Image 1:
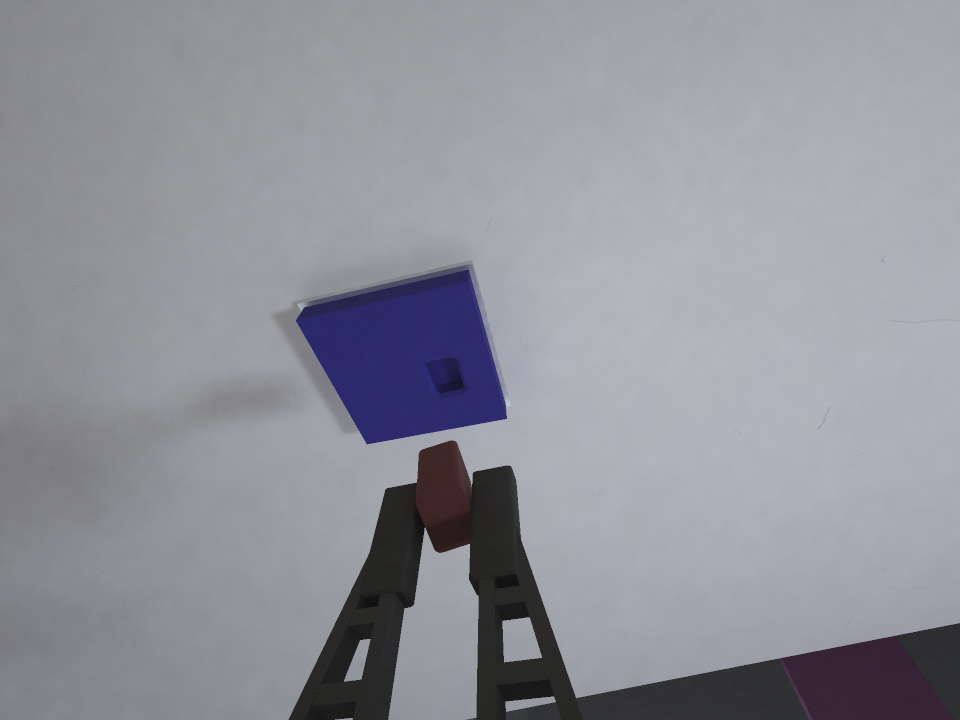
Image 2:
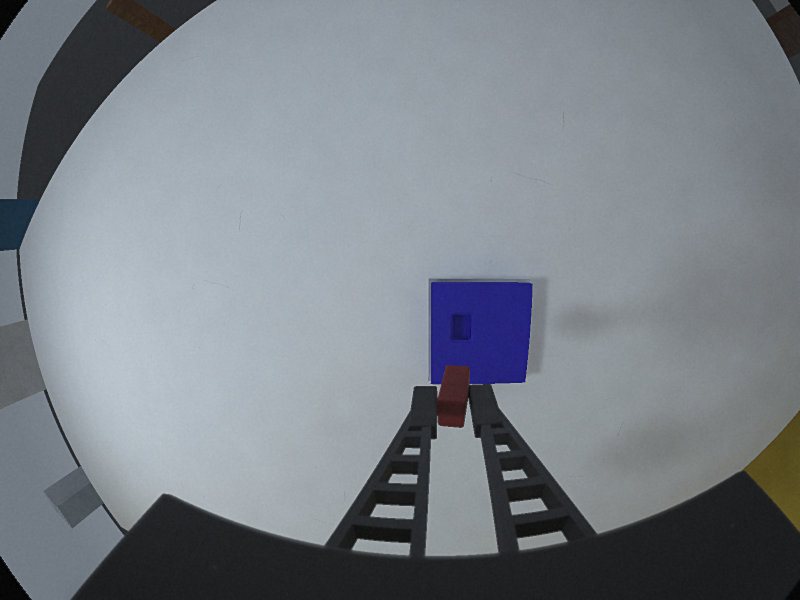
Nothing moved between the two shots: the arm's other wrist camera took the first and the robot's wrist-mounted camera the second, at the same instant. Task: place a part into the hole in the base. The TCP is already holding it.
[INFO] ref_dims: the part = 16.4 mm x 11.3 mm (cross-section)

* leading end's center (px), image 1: (445, 469)
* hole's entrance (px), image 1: (445, 378)
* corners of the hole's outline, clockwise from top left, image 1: (424, 364), (453, 358), (464, 390), (437, 396)
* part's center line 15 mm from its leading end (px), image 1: (447, 500)
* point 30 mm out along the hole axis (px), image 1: (440, 431)
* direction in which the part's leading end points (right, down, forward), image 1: [-0.11, -0.29, 0.95]
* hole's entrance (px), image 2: (462, 328)
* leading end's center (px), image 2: (457, 379)
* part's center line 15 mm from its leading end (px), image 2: (453, 401)
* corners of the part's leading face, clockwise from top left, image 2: (445, 364), (470, 366), (469, 392), (446, 390)
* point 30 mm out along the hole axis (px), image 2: (466, 341)
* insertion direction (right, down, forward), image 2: [0.09, -0.14, 0.99]
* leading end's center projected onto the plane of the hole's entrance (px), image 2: (452, 344)
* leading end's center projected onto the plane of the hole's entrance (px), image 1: (452, 354)
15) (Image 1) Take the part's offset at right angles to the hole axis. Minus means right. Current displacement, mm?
-2.3 mm
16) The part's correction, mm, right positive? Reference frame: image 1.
-2.3 mm
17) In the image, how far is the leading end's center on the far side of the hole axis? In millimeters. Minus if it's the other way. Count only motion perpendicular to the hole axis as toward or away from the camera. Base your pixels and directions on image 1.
-12.2
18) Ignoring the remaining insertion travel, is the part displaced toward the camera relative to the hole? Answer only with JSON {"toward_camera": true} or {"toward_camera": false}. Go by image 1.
{"toward_camera": true}
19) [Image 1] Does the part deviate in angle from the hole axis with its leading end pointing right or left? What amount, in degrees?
3° left
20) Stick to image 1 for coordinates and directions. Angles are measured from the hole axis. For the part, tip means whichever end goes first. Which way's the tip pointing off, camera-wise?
Away from the camera.
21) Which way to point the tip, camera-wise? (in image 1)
Toward the camera.
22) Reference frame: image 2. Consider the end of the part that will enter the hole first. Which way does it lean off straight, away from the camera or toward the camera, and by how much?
Toward the camera, 15°
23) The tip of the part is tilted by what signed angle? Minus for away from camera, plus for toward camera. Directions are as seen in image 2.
+15°
